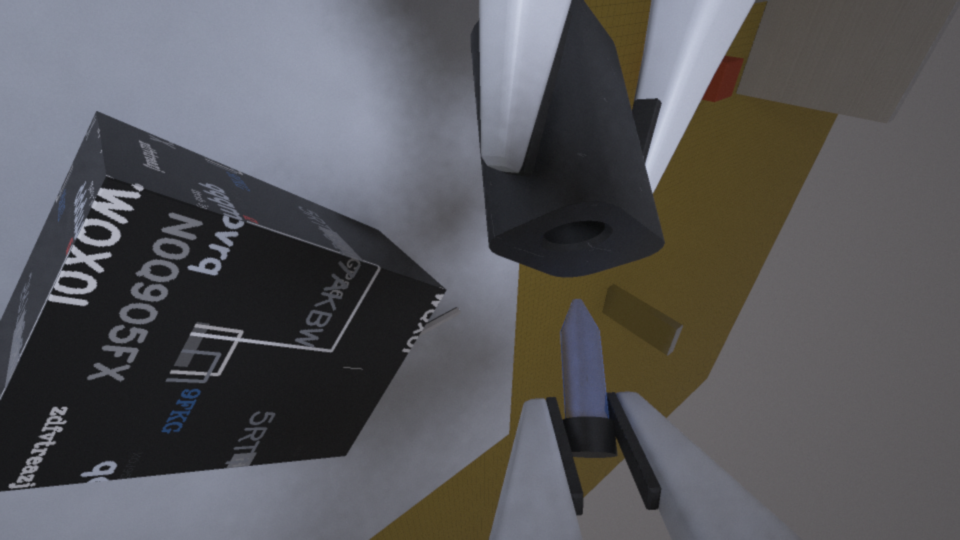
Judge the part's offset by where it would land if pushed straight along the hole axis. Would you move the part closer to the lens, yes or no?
Yes

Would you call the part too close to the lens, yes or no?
No

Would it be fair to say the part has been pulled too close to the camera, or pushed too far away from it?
pushed

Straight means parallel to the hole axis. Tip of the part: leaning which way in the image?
Right

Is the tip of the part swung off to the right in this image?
Yes.

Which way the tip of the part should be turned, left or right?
It should be turned to the left.

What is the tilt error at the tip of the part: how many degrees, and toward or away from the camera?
10.6° away from the camera

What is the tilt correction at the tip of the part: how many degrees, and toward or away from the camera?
10.6° toward the camera

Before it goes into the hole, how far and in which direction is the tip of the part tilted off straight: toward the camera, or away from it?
10.6° away from the camera
